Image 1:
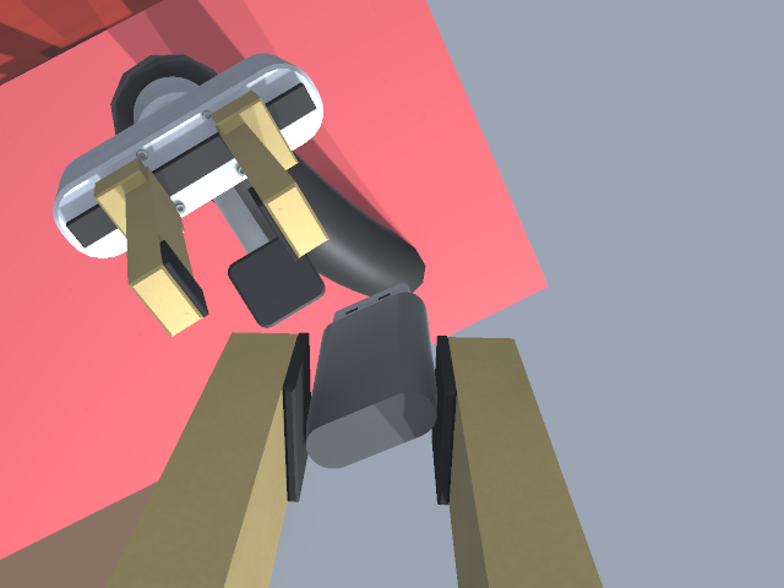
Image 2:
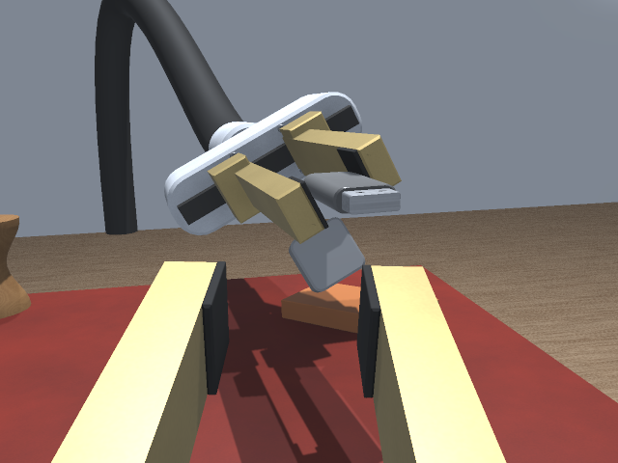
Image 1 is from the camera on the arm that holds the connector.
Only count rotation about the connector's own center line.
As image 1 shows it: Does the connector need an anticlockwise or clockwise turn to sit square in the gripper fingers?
Clockwise

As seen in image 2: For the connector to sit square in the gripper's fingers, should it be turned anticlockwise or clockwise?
Anticlockwise

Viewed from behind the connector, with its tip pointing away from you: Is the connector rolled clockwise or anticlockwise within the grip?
Anticlockwise

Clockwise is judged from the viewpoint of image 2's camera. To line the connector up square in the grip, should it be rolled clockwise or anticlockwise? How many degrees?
27.1° anticlockwise
